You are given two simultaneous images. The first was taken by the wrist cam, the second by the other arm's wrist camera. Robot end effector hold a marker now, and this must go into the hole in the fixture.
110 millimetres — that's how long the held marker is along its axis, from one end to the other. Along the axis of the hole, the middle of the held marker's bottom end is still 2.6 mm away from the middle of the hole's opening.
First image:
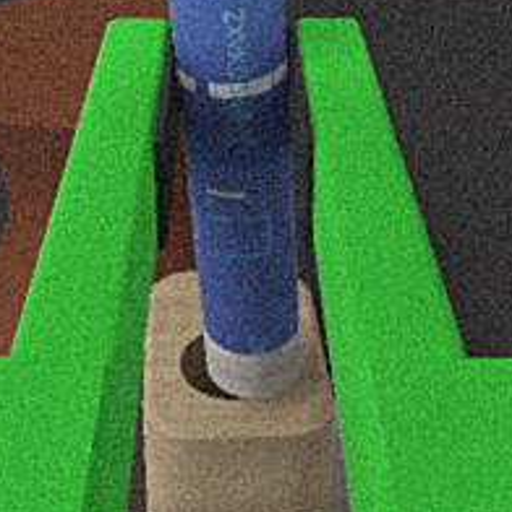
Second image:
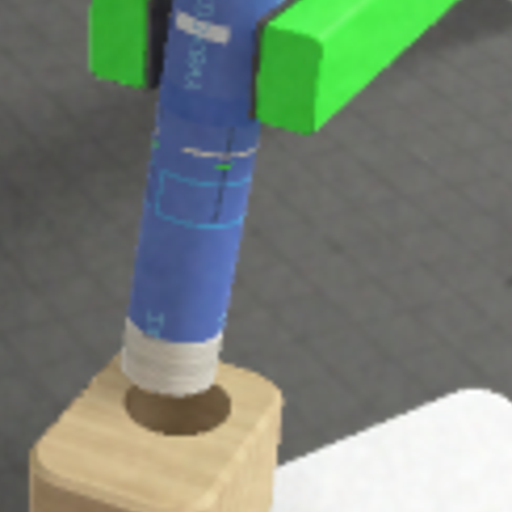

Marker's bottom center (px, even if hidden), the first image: (254, 363)
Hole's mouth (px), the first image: (231, 362)
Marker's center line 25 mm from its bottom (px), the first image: (246, 255)
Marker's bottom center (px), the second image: (166, 374)
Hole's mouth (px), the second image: (177, 403)
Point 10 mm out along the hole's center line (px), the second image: (180, 355)
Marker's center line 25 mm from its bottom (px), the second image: (188, 244)
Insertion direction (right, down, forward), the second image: [-0.06, 0.77, 0.64]
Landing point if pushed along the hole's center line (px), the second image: (166, 386)
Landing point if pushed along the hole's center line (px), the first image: (254, 375)

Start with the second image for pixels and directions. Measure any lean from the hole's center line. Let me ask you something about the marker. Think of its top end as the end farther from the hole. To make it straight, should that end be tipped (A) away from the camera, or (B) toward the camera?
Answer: B

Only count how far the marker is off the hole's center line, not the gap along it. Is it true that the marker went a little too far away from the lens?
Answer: Yes

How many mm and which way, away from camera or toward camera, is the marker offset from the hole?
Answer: 5 mm away from the camera.

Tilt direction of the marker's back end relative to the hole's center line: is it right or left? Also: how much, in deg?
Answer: 6.0° right

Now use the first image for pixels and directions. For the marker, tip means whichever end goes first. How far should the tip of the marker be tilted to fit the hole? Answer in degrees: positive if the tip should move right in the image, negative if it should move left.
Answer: -3.0°
